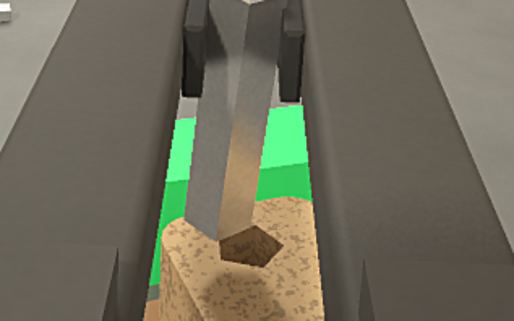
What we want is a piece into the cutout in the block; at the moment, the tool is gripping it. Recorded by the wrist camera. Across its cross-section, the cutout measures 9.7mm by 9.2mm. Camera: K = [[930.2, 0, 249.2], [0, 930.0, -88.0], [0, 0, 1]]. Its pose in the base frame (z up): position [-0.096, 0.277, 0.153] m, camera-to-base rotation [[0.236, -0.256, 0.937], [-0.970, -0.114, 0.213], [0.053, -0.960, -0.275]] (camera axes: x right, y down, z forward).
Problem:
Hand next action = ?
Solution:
Swing the piece's top 4° left and 10° to the far side, pivoting on its lower end. Twist it 24° counterclockwise, as seen from its top. Shift the piece 4.6 mm right and 1.9 mm to the far side. Then slide it straight in.

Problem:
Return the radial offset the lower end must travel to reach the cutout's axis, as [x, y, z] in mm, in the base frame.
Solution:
[2.9, -4.0, 0.0]

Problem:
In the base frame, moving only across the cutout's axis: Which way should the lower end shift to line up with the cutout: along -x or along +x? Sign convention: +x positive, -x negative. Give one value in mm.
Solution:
2.9

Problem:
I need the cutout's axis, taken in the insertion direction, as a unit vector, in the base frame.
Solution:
[0.00, 0.00, -1.00]
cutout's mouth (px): (248, 246)
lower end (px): (217, 217)
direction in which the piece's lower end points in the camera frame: [-0.12, 0.90, 0.43]
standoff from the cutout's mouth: 5.7 mm
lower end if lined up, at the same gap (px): (250, 210)
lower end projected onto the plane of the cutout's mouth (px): (215, 252)
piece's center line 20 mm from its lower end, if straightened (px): (224, 85)
